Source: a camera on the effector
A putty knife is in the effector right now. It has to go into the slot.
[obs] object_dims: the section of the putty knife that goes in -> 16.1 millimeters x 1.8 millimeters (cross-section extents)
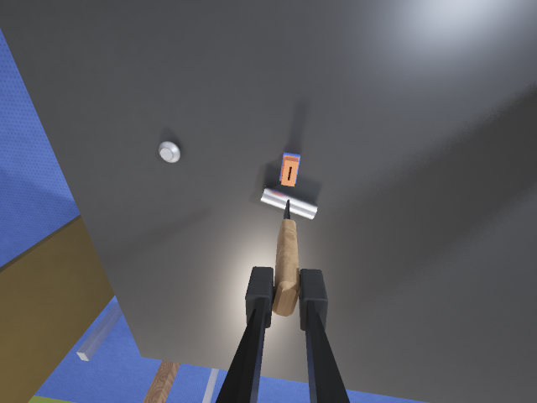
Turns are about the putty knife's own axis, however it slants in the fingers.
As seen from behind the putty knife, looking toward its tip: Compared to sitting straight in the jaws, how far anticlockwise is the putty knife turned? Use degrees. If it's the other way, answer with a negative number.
-12
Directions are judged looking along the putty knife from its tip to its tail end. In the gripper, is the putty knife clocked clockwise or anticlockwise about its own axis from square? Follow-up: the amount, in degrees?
12 degrees anticlockwise
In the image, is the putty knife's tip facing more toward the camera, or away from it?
Away
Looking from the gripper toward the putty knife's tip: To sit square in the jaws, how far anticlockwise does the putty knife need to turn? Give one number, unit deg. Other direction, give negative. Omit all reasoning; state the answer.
12
